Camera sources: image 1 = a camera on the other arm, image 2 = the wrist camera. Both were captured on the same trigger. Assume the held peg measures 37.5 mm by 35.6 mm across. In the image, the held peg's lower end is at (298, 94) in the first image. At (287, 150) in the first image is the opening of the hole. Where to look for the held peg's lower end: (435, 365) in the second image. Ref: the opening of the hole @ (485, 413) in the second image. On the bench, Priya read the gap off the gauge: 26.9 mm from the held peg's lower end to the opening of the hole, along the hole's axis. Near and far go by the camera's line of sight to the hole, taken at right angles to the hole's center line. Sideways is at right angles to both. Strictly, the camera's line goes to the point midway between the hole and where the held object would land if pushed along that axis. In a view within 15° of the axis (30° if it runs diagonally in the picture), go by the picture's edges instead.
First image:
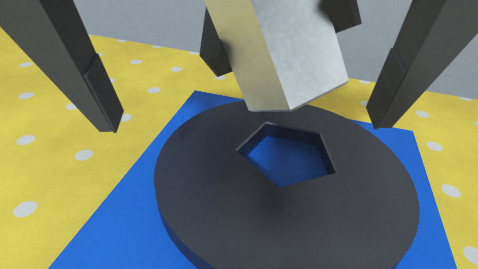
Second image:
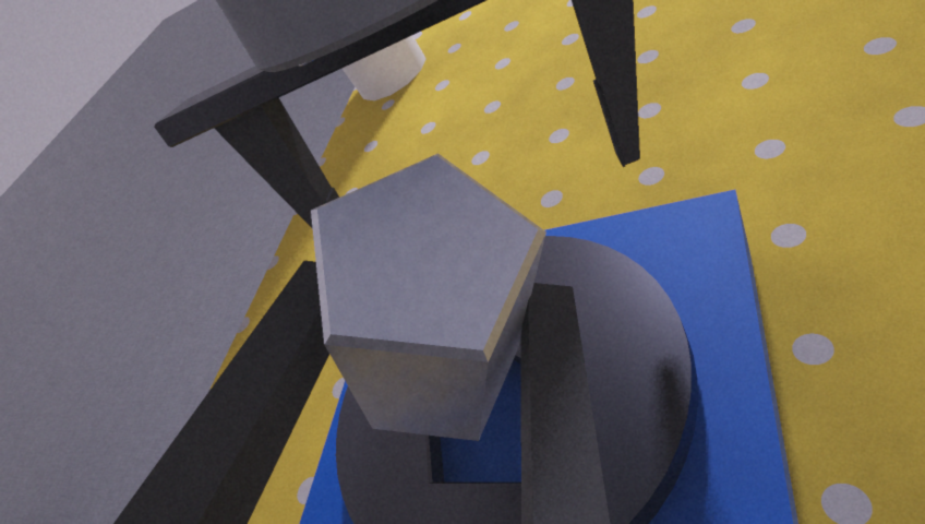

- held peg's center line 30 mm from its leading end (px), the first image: (271, 15)
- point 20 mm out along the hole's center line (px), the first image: (295, 111)
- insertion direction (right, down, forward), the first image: [-0.05, 0.79, 0.61]
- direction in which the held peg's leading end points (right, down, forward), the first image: [0.38, 0.87, 0.31]
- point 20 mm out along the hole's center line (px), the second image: (449, 376)
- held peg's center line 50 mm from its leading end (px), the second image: (422, 261)
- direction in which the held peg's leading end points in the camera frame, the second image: [0.01, 0.48, 0.88]
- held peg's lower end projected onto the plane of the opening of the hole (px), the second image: (485, 417)
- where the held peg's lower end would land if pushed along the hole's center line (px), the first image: (287, 148)
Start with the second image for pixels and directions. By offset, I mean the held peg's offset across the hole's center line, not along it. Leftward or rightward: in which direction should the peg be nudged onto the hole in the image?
Rightward
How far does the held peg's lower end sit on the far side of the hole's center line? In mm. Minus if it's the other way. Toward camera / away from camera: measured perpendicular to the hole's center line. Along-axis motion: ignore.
-1
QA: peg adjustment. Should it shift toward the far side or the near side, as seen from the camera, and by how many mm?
Far side, 1 mm
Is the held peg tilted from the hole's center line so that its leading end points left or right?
left
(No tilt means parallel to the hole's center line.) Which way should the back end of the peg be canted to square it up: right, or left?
It should be canted left.
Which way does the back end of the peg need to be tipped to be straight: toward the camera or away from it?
The back end needs to be tipped away from the camera.
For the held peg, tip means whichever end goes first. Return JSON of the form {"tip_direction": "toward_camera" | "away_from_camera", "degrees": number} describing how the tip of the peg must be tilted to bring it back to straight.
{"tip_direction": "toward_camera", "degrees": 29}
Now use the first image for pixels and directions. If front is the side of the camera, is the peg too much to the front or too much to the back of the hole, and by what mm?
Too much to the back, 1 mm.
